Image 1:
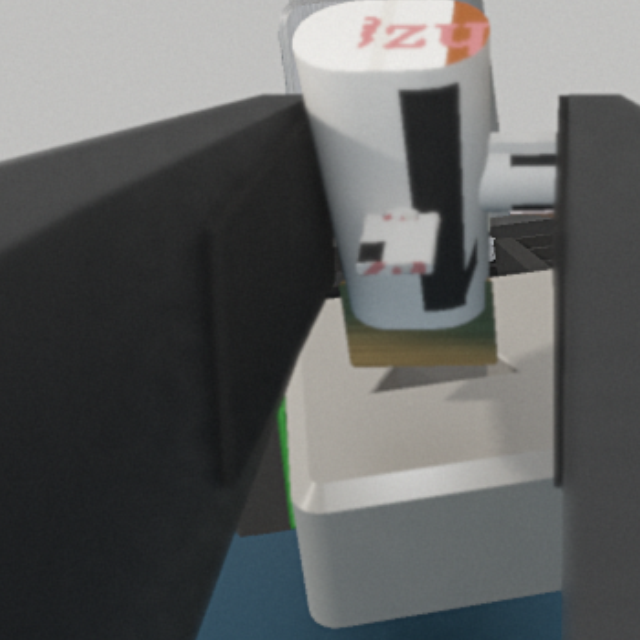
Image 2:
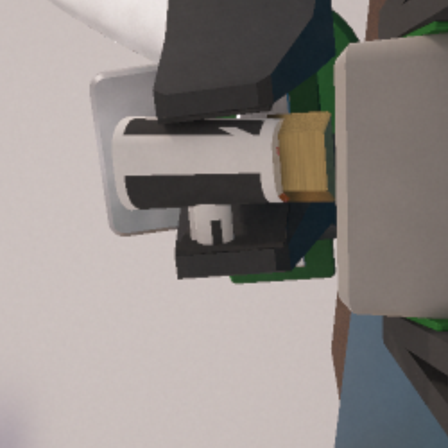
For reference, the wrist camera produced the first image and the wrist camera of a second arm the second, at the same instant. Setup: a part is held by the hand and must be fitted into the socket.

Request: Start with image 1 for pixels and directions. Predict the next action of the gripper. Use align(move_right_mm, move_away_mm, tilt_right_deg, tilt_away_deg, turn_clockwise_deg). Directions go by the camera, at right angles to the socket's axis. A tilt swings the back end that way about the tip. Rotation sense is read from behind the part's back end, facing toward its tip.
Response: align(1.6, 5.4, 1, 3, -12)

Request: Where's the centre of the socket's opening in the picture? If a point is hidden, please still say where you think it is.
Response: (444, 366)

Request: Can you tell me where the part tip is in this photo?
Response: (426, 352)

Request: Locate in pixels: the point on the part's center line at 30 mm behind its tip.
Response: (396, 77)

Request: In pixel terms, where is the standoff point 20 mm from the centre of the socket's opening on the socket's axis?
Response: (431, 196)

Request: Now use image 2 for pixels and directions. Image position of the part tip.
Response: (329, 159)

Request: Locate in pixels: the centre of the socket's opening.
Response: (364, 171)

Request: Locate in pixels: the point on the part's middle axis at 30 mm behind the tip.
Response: (153, 163)

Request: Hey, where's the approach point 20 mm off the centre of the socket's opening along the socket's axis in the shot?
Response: (228, 175)

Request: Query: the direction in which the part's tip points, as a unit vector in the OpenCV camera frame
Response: [0.82, 0.02, -0.57]

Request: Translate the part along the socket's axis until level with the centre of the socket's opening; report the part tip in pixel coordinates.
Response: (373, 157)

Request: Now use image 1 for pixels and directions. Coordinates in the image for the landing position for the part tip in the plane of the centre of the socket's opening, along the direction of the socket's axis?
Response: (430, 404)
